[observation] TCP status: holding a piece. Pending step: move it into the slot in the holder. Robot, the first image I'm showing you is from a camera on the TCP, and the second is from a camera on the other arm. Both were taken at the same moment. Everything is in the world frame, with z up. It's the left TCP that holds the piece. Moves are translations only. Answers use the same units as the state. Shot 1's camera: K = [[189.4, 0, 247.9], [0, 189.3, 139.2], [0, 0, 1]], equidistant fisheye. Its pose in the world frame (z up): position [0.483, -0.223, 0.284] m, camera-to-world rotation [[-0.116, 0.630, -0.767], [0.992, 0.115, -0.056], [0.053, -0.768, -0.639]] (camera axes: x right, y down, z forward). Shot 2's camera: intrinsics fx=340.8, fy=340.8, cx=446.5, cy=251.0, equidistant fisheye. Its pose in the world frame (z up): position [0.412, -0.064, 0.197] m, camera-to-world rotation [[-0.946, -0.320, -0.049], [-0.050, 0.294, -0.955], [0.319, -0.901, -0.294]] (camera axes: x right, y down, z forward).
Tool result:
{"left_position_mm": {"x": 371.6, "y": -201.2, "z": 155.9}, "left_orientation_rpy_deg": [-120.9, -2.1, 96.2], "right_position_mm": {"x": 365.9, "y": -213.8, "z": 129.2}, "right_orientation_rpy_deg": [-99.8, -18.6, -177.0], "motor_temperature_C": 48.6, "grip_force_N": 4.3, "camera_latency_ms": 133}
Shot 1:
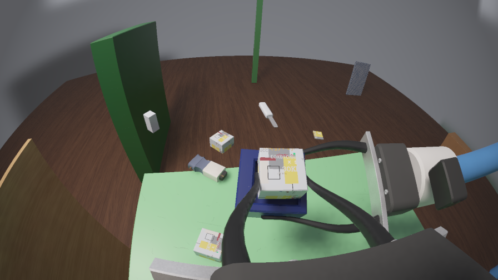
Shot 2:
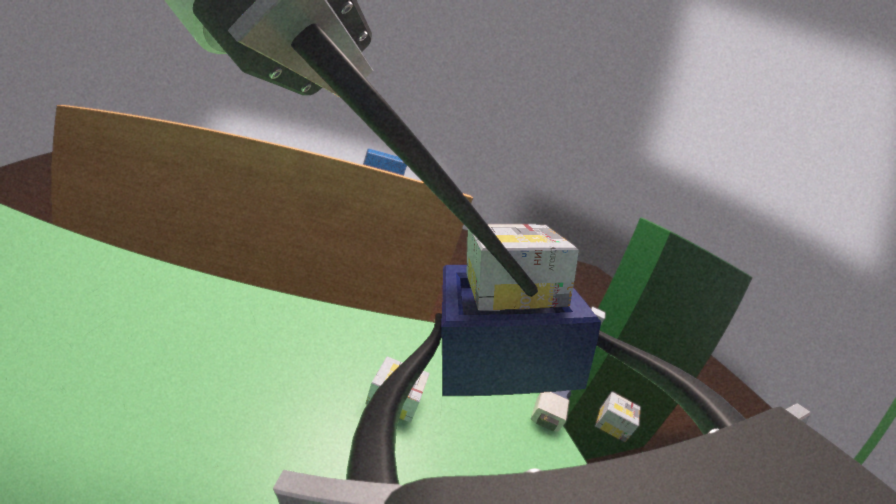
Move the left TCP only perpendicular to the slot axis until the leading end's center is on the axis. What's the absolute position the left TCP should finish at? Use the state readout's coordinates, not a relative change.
{"x": 373.9, "y": -202.4, "z": 155.1}
